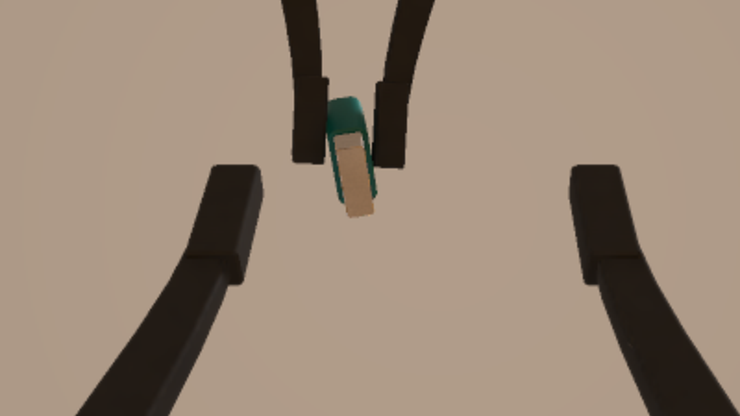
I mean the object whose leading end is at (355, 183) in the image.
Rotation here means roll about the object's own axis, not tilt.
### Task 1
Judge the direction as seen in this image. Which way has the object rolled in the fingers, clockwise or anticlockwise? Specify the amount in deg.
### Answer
anticlockwise, 14.1°
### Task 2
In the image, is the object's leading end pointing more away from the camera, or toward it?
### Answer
toward
